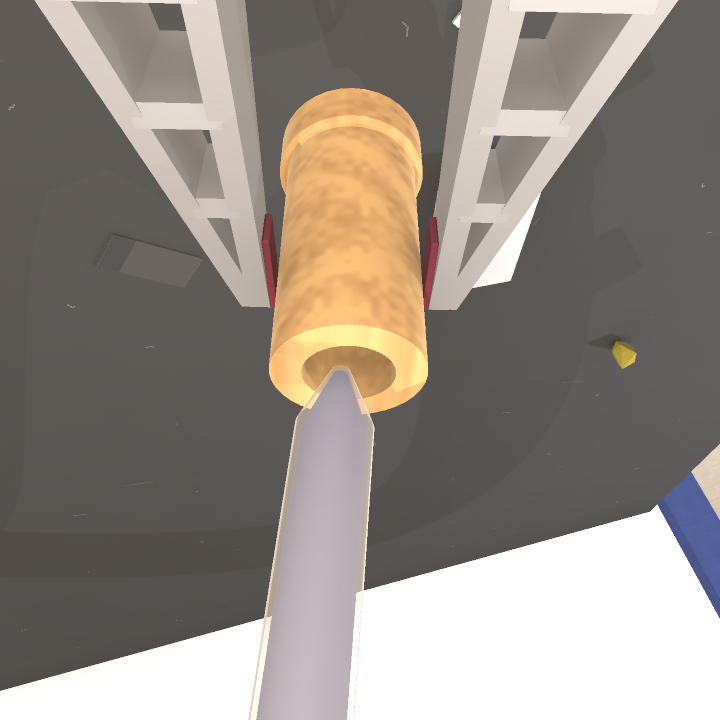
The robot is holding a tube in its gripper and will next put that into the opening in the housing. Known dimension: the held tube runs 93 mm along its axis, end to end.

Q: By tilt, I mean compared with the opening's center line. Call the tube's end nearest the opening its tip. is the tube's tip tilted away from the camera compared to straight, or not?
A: yes
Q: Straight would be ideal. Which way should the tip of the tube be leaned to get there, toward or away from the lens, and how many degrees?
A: Toward the lens, 4°
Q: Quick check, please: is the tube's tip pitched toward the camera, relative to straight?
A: No
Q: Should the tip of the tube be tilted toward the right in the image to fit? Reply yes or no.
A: no
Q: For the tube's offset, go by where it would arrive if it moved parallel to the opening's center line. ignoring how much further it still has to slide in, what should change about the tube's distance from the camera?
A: make it farther
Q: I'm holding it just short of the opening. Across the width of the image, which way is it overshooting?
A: To the left.
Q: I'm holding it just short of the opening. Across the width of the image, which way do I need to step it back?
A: To the right.
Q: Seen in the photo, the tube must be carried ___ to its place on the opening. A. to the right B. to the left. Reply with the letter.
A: A
